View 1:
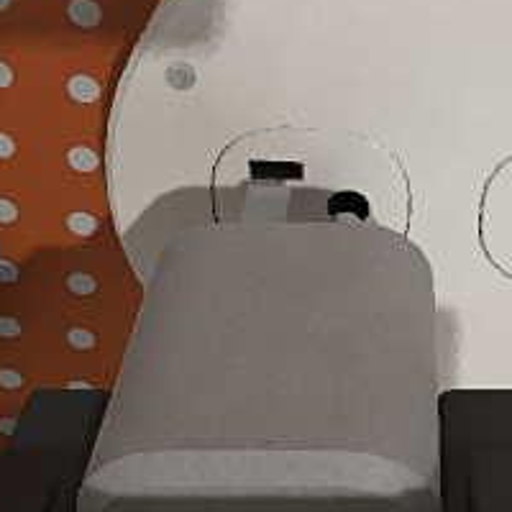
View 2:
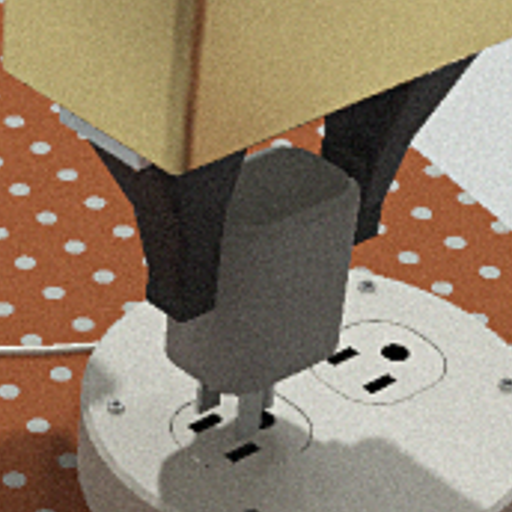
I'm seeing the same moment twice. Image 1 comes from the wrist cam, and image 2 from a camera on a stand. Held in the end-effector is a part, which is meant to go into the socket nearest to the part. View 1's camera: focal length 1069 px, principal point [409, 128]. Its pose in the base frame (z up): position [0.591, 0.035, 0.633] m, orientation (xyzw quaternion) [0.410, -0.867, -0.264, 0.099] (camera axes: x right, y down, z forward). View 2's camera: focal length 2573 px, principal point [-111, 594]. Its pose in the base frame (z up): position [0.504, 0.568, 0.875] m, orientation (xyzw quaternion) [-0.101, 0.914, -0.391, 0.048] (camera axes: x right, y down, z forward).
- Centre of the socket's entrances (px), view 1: [310, 205]
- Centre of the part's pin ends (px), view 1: [307, 223]
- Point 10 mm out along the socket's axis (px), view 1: [302, 246]
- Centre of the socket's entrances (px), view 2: [241, 429]
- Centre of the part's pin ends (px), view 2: [243, 414]
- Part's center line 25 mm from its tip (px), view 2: [254, 322]
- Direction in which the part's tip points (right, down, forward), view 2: [-0.01, 0.76, 0.65]
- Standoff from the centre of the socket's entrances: 4.2 mm
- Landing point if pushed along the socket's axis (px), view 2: [241, 429]
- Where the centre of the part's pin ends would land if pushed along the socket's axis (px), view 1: [310, 206]
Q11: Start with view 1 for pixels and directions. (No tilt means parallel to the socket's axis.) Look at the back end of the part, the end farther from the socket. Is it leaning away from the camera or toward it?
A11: Toward it
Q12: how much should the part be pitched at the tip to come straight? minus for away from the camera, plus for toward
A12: +3°
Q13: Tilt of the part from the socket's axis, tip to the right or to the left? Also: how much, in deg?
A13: Left, 2°
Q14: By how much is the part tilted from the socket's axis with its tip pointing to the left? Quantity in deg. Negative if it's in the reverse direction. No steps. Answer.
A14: 2
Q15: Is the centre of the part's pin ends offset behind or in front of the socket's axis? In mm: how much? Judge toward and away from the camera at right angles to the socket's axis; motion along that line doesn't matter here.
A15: Behind, 0.1 mm
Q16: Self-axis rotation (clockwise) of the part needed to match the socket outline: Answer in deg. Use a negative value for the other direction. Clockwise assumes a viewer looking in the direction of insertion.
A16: 2
